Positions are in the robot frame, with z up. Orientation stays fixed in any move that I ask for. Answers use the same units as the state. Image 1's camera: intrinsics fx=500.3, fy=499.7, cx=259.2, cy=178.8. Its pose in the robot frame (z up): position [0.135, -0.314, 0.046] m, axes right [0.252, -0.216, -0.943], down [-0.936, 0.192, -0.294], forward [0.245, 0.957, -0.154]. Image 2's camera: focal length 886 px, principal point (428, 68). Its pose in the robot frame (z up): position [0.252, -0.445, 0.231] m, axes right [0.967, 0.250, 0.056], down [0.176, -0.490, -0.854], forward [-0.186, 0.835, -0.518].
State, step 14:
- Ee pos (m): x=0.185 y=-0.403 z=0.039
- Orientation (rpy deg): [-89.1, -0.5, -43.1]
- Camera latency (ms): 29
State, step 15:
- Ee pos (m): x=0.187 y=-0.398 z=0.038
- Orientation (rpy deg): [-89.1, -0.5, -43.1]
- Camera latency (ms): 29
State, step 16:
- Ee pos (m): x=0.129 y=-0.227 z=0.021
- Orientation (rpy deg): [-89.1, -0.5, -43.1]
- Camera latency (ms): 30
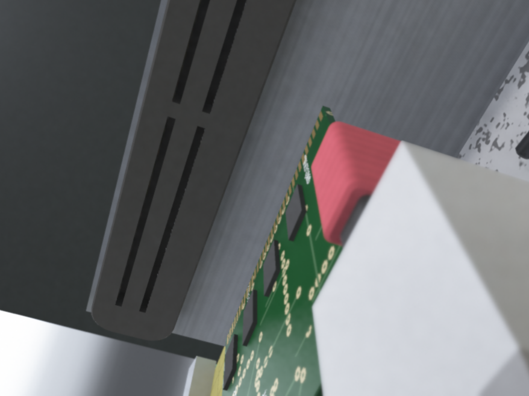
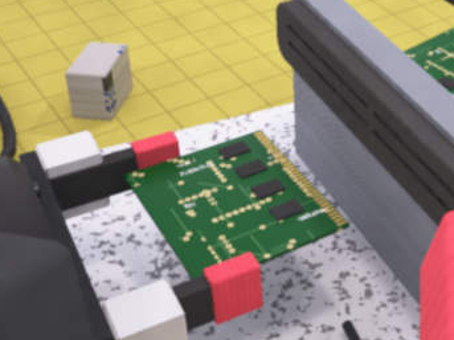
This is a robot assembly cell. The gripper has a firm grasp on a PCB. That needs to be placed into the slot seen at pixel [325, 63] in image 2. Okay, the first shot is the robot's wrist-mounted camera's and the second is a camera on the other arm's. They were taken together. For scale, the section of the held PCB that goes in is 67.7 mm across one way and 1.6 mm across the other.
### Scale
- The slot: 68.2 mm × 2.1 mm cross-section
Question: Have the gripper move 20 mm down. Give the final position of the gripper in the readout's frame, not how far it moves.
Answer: x=0.129 y=-0.227 z=0.001
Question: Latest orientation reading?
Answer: [-89.1, -0.5, -43.1]
